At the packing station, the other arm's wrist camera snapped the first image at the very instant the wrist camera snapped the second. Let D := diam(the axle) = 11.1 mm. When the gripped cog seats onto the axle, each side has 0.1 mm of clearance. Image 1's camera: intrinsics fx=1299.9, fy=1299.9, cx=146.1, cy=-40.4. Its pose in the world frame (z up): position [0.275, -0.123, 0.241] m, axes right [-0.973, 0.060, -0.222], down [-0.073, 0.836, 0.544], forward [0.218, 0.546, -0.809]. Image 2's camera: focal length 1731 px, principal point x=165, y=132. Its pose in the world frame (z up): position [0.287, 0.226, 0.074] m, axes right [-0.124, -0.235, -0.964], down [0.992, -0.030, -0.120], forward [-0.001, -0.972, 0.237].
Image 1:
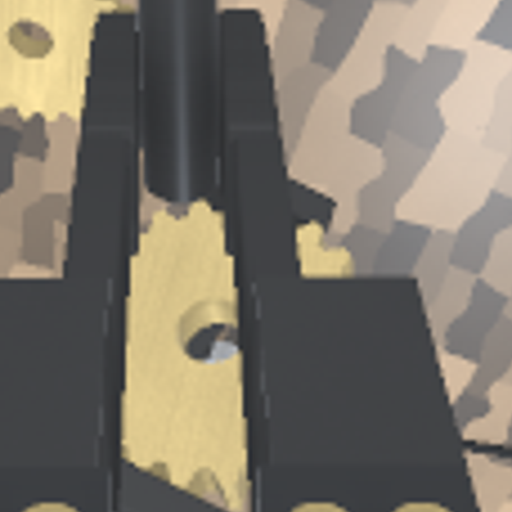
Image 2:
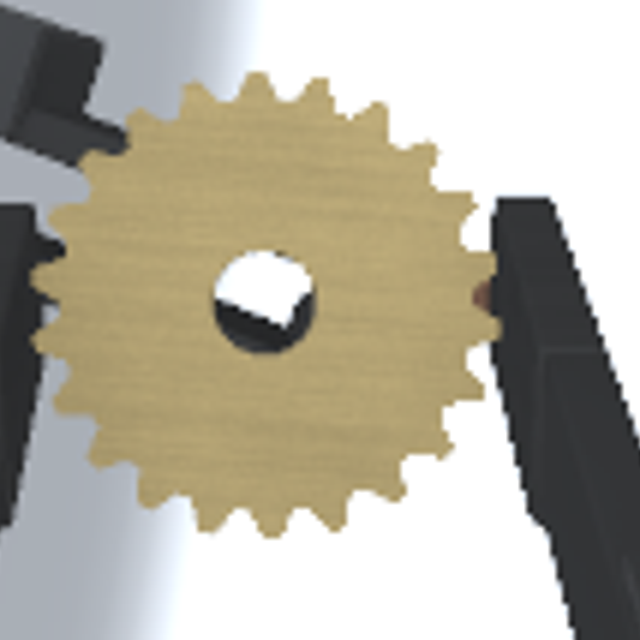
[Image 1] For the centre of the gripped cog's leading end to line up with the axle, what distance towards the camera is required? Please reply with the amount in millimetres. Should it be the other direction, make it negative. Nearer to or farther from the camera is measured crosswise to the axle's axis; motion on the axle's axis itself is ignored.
-1
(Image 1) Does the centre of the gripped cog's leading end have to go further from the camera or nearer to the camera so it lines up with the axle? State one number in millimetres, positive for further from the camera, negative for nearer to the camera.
+1
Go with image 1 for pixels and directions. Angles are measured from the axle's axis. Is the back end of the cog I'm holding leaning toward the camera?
No.
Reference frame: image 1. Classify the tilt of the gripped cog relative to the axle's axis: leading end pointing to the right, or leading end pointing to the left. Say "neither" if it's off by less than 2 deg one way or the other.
left
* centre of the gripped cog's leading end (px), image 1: x=212, y=330
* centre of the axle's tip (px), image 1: x=181, y=188
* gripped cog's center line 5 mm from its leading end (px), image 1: x=216, y=347
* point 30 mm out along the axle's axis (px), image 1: x=185, y=346
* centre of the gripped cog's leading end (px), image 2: x=264, y=303
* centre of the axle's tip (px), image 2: x=326, y=329
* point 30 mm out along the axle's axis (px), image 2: x=251, y=346
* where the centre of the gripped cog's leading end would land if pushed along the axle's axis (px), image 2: x=327, y=293
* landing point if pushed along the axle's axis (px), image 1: x=210, y=194
